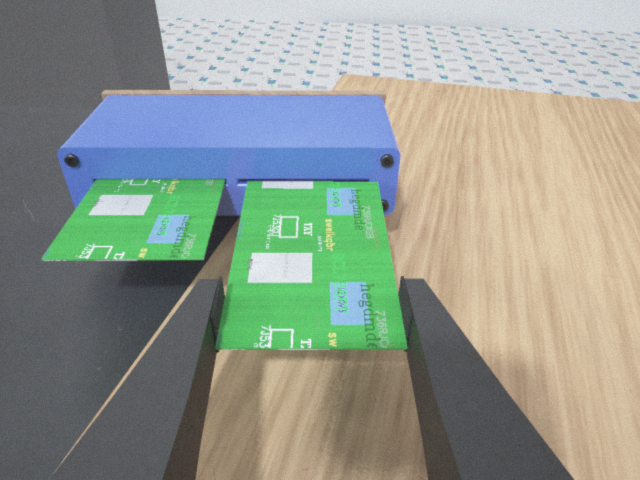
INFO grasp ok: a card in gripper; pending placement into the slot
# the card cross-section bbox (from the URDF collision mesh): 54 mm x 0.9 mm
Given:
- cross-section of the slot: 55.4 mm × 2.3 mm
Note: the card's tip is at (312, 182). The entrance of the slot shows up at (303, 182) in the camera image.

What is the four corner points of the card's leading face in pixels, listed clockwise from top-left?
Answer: (250, 181), (374, 181), (374, 183), (251, 183)
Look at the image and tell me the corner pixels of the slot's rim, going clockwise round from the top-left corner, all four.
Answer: (237, 179), (369, 179), (368, 184), (238, 184)
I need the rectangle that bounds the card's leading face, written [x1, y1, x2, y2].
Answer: [250, 181, 374, 183]
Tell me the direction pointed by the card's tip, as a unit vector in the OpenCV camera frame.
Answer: [-0.01, -0.64, 0.77]
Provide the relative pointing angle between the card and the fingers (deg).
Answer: 3 degrees
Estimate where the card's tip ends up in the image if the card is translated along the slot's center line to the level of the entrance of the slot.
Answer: (312, 178)
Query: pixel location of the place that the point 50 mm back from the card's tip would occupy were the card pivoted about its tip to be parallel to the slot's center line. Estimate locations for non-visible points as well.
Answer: (313, 257)
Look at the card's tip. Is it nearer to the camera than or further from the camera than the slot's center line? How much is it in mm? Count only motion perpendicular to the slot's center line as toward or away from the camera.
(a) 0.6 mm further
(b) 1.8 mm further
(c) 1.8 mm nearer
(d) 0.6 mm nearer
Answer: c
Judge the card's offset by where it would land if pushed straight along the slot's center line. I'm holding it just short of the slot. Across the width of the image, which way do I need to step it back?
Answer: To the left.
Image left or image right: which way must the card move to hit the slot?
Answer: Image left
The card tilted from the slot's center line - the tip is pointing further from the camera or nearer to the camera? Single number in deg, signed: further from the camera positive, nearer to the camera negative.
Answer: -3
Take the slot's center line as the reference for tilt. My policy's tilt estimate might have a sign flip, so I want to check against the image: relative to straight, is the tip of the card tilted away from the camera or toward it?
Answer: The tip is tilted toward the camera.
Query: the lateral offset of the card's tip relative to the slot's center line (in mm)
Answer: 4.1 mm
